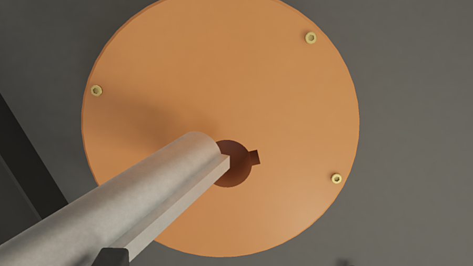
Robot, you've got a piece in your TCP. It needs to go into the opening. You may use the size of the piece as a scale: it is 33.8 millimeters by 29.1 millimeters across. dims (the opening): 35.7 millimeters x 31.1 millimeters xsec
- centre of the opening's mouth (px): (226, 164)
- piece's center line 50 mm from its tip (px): (140, 198)
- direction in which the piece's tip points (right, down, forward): [0.44, -0.31, 0.84]
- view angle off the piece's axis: 40.2 degrees
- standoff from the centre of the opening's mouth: 13 mm
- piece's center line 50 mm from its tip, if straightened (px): (188, 192)
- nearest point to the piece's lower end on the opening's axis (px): (226, 171)
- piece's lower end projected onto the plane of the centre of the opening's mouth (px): (201, 148)

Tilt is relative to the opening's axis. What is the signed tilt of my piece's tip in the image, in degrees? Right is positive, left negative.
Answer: 24.5°

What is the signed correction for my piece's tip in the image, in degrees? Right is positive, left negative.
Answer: -24.5°

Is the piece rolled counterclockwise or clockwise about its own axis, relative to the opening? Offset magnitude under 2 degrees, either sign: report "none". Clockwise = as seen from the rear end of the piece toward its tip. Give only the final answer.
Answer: clockwise

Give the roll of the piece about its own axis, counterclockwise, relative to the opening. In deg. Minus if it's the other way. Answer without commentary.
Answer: -15.3

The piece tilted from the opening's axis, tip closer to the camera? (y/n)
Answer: yes

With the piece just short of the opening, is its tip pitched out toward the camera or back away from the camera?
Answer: Out toward the camera

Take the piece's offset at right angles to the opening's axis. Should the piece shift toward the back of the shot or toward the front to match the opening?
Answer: Toward the back
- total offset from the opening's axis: 18 mm
